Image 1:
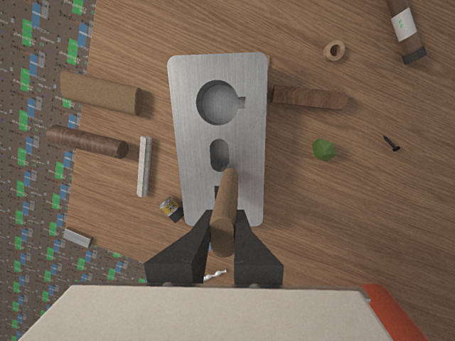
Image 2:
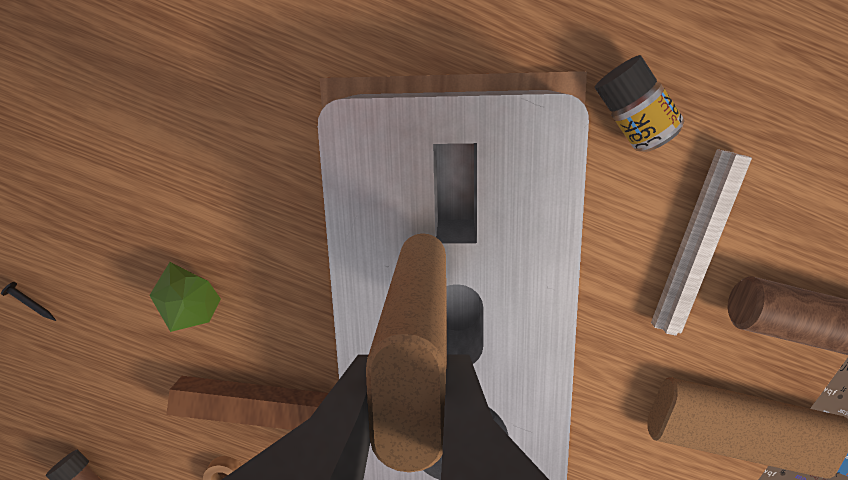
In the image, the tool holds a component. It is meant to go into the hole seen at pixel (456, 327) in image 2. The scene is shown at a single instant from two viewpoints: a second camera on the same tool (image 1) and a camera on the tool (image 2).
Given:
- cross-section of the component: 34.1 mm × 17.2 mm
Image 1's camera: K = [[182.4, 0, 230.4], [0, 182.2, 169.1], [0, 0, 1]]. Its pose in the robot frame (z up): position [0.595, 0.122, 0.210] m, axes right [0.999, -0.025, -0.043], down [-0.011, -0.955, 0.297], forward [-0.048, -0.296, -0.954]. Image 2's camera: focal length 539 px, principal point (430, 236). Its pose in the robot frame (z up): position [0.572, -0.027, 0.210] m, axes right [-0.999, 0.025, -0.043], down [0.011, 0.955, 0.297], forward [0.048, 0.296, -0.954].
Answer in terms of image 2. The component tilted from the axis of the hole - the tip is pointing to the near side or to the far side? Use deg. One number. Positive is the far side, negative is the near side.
3

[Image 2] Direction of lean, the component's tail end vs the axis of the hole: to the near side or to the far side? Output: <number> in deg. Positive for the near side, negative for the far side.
3

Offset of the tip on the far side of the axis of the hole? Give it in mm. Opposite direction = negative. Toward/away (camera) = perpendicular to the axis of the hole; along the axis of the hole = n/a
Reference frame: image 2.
-26.5

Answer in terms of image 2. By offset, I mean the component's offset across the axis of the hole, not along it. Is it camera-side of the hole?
Yes.

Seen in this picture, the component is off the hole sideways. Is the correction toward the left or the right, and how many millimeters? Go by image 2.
Toward the right, 14.4 mm

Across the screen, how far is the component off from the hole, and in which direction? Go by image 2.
14.4 mm to the left

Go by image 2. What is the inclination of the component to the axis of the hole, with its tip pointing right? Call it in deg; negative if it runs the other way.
-1
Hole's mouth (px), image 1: (219, 155)
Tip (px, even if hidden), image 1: (230, 181)
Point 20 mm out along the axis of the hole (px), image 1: (217, 160)
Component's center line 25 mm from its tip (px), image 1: (229, 191)
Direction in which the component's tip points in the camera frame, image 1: [0.06, -0.35, 0.94]
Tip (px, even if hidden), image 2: (423, 275)
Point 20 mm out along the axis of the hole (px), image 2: (457, 351)
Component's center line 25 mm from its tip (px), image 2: (420, 299)
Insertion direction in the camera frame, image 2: [0.04, -0.30, 0.95]
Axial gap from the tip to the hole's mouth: 11.0 mm
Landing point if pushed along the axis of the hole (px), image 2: (425, 265)
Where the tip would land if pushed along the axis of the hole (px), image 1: (231, 178)
